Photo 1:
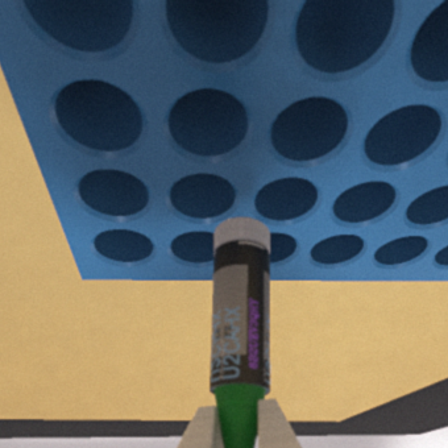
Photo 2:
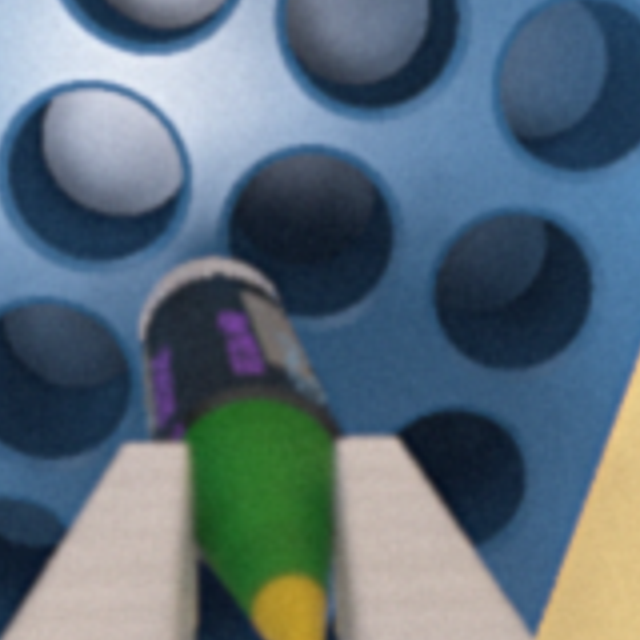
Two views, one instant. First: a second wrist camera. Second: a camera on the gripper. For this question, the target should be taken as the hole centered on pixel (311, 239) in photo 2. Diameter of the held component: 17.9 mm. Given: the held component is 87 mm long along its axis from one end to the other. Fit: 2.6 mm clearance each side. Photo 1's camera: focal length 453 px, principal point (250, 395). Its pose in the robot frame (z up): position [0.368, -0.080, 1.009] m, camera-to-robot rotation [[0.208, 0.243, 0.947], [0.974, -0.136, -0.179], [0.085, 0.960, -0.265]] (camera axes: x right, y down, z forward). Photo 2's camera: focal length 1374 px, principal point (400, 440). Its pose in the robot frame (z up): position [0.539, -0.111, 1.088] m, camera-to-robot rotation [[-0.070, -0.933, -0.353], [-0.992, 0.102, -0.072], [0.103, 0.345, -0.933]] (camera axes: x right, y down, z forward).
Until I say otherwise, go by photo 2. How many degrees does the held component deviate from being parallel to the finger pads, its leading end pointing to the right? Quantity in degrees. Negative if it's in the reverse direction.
-6
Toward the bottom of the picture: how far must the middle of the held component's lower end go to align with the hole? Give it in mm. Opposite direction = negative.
-7
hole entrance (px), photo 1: (203, 200)
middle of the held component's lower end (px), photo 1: (242, 232)
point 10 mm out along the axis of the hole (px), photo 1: (204, 225)
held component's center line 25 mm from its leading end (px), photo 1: (241, 303)
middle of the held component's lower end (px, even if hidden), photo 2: (212, 327)
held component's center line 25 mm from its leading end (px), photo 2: (229, 387)
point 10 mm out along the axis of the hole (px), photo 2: (315, 255)
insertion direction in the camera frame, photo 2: [-0.10, -0.35, 0.93]
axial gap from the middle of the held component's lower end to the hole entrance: 20 mm
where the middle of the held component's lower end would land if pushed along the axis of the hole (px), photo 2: (216, 288)
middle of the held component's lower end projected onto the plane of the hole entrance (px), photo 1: (237, 181)
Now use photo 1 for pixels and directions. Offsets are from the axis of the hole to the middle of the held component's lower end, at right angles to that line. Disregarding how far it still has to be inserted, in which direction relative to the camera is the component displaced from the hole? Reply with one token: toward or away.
toward
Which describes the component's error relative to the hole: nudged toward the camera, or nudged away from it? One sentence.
It's nudged toward the camera.
